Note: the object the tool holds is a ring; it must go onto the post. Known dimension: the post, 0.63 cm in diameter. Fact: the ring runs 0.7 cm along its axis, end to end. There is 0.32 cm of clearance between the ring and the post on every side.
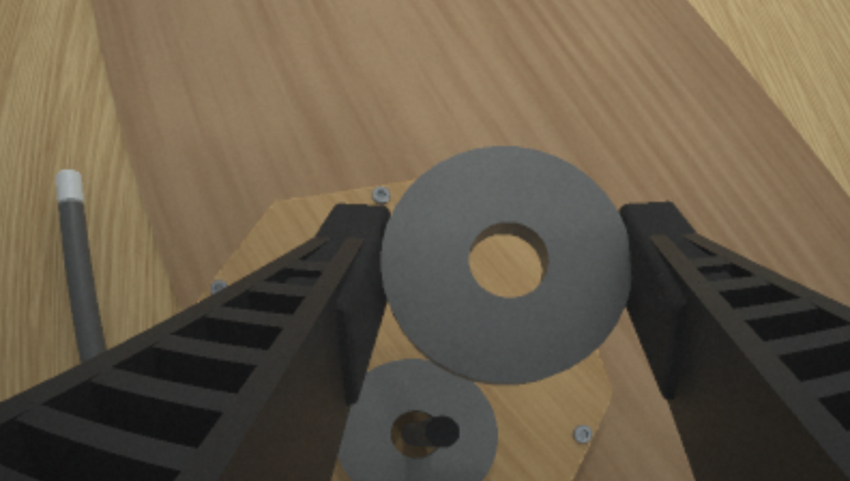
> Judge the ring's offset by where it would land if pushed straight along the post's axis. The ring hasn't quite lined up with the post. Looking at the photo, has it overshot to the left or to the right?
It has overshot to the right.
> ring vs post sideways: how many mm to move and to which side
7 mm, left
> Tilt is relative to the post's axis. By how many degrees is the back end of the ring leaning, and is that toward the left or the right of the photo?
7°, toward the left.
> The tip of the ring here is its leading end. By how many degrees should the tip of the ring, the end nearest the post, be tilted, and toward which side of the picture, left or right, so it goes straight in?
7° to the left
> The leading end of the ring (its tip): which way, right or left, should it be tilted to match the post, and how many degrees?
Left, 7°
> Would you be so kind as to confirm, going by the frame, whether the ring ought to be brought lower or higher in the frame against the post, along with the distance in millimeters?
Lower, 28 mm
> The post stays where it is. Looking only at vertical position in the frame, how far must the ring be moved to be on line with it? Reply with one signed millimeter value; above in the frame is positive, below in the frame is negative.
-28 mm
